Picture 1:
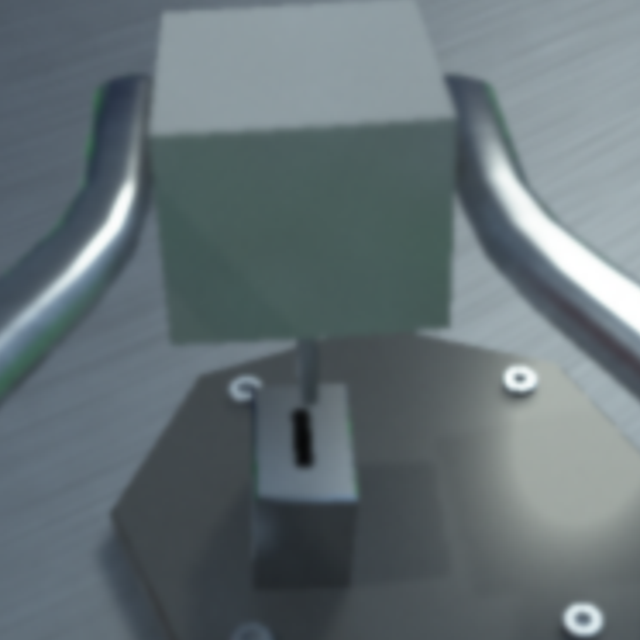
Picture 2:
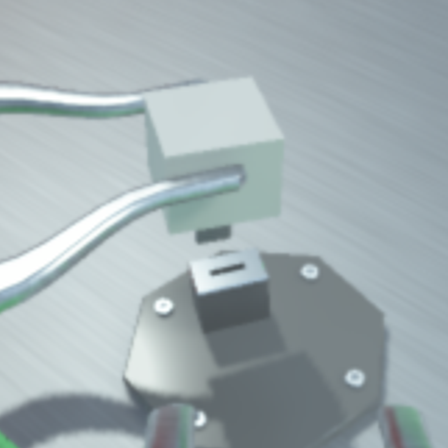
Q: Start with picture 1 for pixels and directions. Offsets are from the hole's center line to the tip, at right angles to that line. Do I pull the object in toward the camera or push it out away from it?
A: Push it out away from the camera, 3 mm.
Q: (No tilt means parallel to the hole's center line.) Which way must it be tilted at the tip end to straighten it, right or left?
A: left
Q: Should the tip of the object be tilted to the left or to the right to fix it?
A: The tip should be tilted to the left.
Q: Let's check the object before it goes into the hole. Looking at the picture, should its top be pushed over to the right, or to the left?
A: Right
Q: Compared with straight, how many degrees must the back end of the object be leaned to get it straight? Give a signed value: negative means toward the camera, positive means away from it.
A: -4°
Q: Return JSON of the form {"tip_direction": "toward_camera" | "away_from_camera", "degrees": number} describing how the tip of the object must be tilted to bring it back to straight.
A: {"tip_direction": "away_from_camera", "degrees": 4}
